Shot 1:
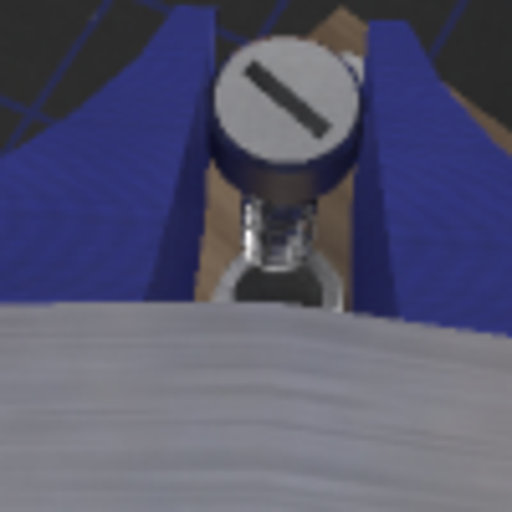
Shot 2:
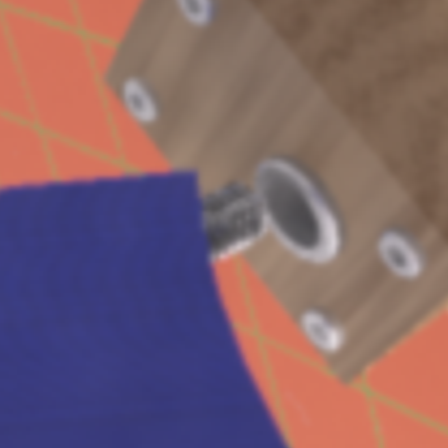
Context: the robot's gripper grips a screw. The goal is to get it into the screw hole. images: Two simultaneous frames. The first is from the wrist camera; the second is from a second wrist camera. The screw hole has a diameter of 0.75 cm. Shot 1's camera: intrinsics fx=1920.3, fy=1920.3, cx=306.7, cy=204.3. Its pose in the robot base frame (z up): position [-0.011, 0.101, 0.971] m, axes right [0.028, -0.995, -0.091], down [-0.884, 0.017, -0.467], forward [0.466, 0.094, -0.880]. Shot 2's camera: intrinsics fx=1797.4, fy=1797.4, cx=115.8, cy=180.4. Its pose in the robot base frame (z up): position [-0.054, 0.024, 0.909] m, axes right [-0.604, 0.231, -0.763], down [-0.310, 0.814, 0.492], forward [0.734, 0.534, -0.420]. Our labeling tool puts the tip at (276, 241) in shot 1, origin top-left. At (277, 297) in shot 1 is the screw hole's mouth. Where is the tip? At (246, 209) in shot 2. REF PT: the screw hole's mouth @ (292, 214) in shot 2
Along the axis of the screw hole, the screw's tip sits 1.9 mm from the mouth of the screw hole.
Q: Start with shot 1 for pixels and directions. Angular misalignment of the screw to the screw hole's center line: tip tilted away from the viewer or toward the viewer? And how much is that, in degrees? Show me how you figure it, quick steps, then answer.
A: Tip at (276, 241)
20 mm back along its center line: (285, 118)
If it were straight, that would be at (247, 117)
The difference has a component of 8.8 px toward the viewer
At about 11.84 px/mm, that's 8.8 / 11.84 = 0.7 mm
Its back end leans asin(0.7 / 20) = 2° that way, so its tip points away from the viewer
Answer: away, 2°
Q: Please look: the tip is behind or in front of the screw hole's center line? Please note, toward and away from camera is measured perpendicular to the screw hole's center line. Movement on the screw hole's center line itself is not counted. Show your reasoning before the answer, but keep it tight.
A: Shot 1: tip at (276, 241), screw hole at (277, 297)
Shot 2: tip at (246, 209), screw hole at (292, 214)
Let g be the gap along the axis, d the offset away from shot 1's camera, and s the offset to the right in shot 1
s ≈ 1.0 mm
In shot 1 it looks 4.5 mm out along the axis: 0.44 g + 0.9 d - 0.01 s = 4.5
In shot 2 it looks 3.2 mm out along the axis: 0.88 g + 0.43 d - 0.21 s = 3.2
Solving: g = 1.9 mm, d = 4.1 mm
Answer: behind
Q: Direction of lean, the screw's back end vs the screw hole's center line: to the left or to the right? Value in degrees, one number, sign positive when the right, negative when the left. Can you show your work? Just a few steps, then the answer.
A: Tip at (276, 241)
20 mm back along its center line: (285, 118)
If it were straight, that would be at (247, 117)
The difference has a component of 36.3 px to the right
At about 13.82 px/mm, that's 36.3 / 13.82 = 2.6 mm
Its back end leans asin(2.6 / 20) = 7° that way, so its tip points to the left
Answer: 7
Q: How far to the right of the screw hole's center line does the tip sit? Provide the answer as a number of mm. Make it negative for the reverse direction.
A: 1.0
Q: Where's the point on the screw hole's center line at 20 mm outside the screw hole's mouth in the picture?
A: (248, 180)
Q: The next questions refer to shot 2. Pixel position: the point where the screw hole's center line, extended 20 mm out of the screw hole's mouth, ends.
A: (124, 329)
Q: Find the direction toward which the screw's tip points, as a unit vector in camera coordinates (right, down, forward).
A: [0.78, -0.38, 0.49]
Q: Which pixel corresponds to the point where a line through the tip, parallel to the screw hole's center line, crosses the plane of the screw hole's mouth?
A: (261, 199)
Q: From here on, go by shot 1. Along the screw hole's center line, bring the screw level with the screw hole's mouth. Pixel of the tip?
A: (278, 251)
